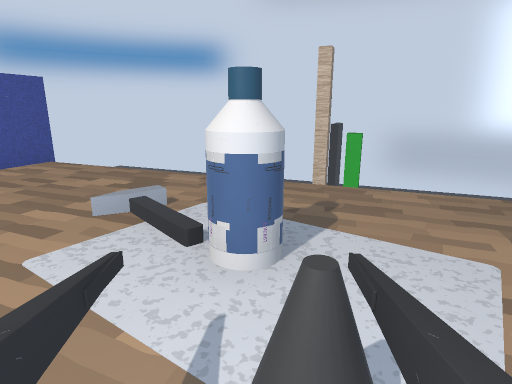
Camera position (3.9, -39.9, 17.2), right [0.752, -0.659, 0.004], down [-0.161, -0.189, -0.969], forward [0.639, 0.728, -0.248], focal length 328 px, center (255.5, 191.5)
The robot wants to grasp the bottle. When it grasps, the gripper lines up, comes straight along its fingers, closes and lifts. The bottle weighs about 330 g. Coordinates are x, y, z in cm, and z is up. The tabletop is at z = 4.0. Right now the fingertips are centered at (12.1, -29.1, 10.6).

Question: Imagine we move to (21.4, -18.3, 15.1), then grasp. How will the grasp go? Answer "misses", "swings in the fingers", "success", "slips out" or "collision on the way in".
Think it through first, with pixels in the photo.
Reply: Open fingertips: (182, 133) and (303, 133)
Their height above the table: 11.1 cm
Way in: clear.
The fingers overlap it by 2.8 cm from their tips.
Width at the pads: 6.5 cm
Once gripped, the pads press on it about 15° from head-on.
Weight: about 330 g
Center of mass: (245, 184)
The pads can hold that.
Answer: success
